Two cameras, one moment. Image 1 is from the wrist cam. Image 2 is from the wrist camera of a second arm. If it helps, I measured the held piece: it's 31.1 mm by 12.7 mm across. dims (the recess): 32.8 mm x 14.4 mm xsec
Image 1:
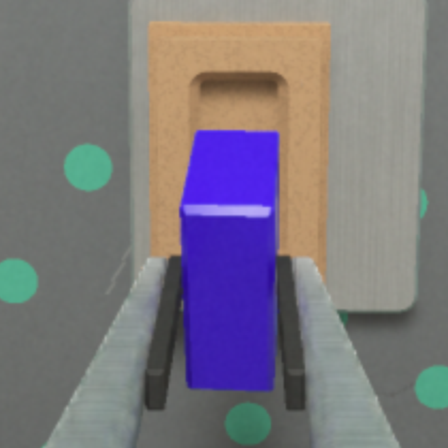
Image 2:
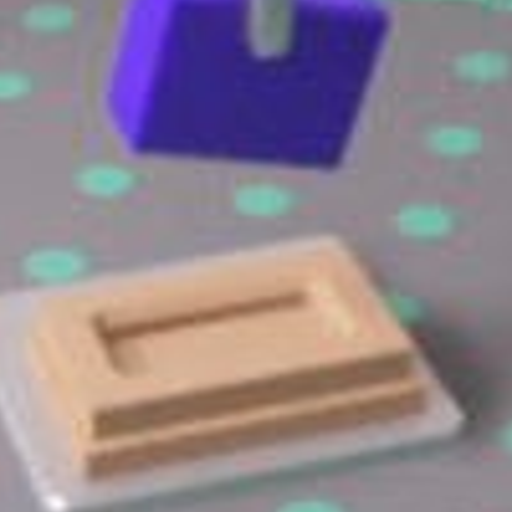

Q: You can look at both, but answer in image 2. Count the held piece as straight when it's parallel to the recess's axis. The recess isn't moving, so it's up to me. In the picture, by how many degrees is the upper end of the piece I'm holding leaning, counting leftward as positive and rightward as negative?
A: -16°
